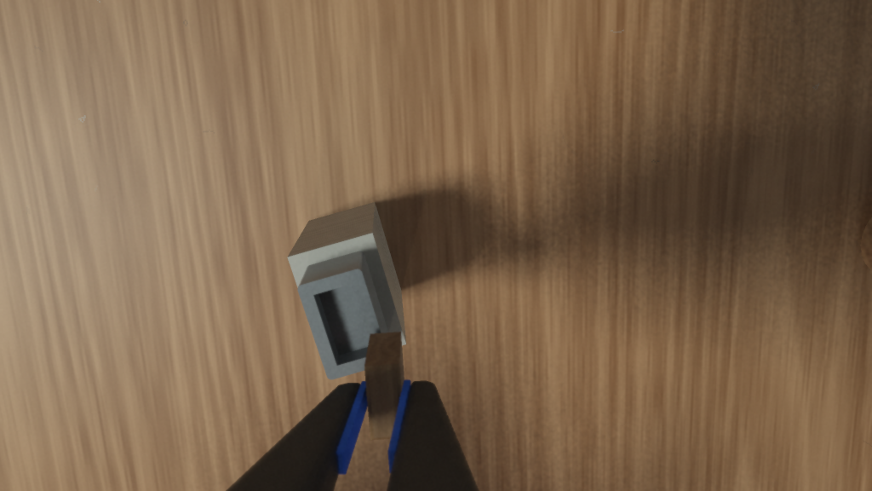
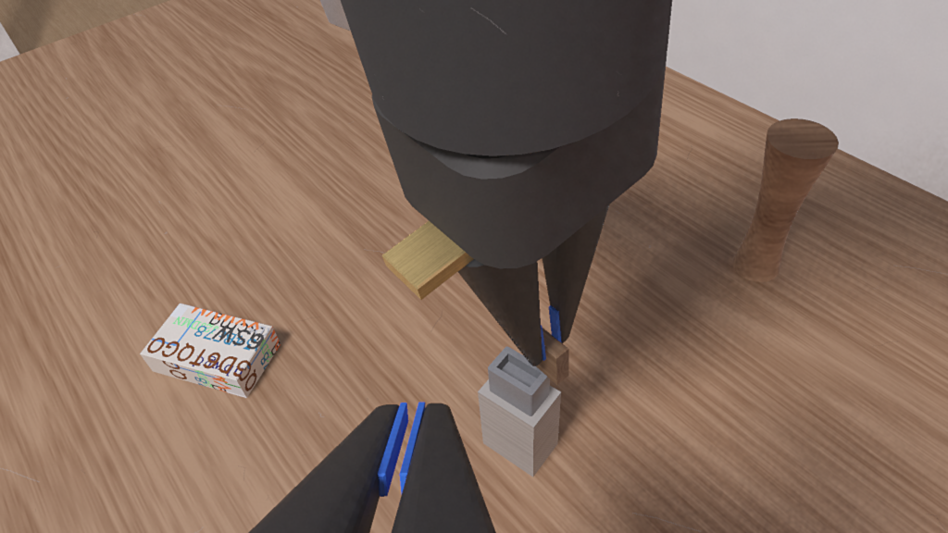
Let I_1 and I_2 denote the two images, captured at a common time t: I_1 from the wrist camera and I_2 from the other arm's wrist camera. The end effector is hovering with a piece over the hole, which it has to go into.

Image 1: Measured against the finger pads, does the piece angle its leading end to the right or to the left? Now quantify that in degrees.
Left, 6 deg
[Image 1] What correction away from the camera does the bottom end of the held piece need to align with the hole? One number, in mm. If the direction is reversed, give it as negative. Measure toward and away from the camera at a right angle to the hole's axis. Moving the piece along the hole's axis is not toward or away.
-8.2
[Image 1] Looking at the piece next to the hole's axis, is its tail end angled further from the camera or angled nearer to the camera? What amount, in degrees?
Nearer, 1 deg
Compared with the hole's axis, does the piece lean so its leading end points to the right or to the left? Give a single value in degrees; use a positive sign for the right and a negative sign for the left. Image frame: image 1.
2
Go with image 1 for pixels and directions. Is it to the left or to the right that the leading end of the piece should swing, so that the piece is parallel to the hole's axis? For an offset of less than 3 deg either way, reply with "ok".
ok
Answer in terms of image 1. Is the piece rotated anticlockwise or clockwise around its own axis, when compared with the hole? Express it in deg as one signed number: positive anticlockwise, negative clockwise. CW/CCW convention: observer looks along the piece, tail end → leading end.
-12
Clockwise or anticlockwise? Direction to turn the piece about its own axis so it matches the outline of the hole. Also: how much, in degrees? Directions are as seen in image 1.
Anticlockwise, 12 deg
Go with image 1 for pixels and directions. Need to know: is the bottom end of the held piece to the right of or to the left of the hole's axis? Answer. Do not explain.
Right
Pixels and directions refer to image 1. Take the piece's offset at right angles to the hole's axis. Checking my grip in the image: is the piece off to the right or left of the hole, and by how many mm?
Right, 10.4 mm
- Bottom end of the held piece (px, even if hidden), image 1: [388, 364]
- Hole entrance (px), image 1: [344, 325]
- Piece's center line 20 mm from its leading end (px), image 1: [384, 402]
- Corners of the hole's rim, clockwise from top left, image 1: [313, 295], [351, 284], [374, 354], [337, 365]
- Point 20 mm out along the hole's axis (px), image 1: [338, 359]
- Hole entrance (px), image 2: [518, 370]
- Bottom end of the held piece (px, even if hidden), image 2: [549, 369]
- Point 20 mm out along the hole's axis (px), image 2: [518, 342]
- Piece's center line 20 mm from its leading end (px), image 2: [548, 342]
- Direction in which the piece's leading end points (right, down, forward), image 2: [0.11, 0.67, 0.73]
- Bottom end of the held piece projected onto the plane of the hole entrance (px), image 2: [549, 371]
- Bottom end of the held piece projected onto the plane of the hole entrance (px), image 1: [388, 361]
